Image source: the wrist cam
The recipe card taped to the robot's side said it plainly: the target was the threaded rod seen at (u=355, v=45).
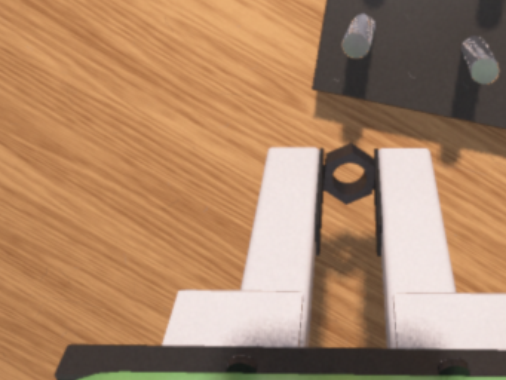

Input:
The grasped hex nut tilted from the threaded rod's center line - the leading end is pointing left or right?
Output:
left

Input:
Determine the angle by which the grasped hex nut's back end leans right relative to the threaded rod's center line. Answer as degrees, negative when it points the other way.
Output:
9

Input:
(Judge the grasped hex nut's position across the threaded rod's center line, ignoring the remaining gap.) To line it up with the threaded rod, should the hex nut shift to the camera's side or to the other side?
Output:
the camera's side

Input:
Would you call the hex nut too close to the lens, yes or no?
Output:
No

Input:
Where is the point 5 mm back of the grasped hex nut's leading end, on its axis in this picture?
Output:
[349, 176]

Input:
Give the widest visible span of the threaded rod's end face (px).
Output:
27

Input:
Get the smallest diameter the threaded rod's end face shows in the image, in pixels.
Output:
26

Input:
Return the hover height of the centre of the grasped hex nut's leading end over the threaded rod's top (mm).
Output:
14

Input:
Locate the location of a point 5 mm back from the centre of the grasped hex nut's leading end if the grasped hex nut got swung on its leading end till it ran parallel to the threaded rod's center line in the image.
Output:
[345, 176]

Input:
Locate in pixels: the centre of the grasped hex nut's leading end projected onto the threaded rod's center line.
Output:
[350, 59]

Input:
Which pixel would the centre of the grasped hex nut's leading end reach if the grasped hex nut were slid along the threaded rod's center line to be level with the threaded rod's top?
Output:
[353, 145]
